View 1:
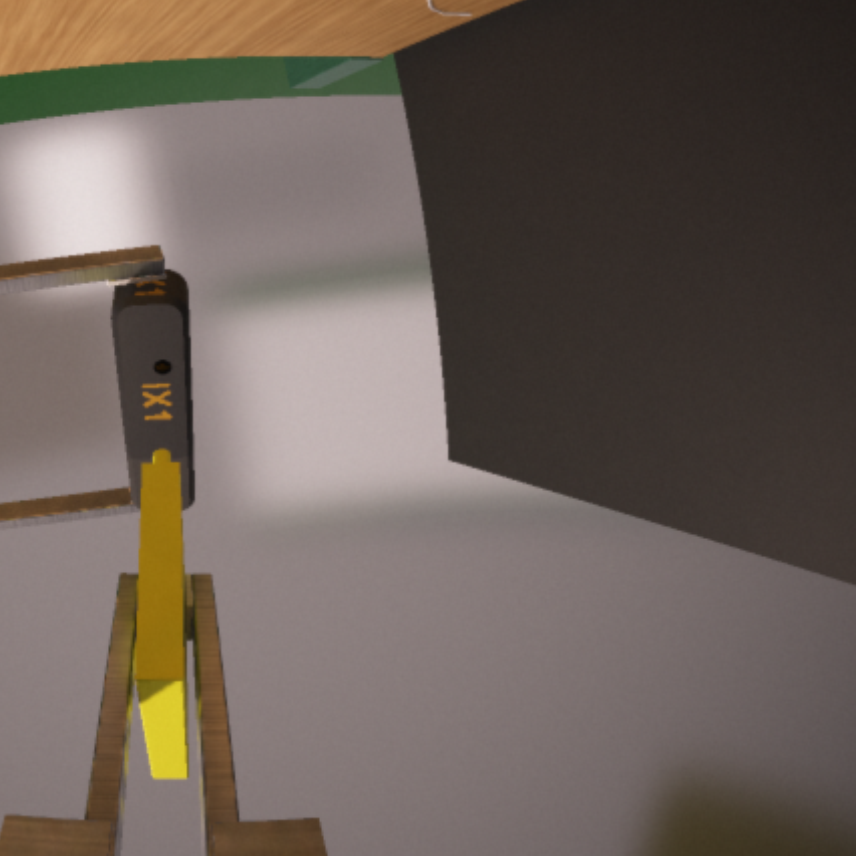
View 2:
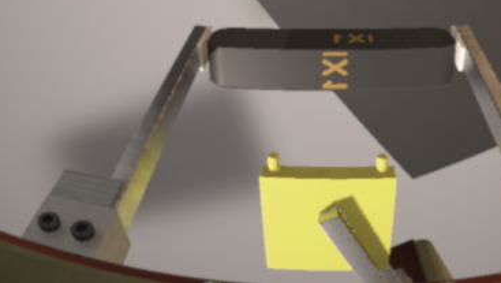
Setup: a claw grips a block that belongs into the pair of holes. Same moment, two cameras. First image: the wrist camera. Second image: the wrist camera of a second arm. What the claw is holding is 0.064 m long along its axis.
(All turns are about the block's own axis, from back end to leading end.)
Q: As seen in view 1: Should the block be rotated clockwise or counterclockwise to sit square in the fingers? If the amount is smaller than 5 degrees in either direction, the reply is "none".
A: none

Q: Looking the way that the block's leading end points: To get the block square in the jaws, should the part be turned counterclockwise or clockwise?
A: Clockwise

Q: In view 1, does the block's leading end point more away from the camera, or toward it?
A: Away

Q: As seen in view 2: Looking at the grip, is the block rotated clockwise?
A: Yes

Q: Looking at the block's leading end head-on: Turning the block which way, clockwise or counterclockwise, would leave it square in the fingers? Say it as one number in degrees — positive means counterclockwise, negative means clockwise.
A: 3
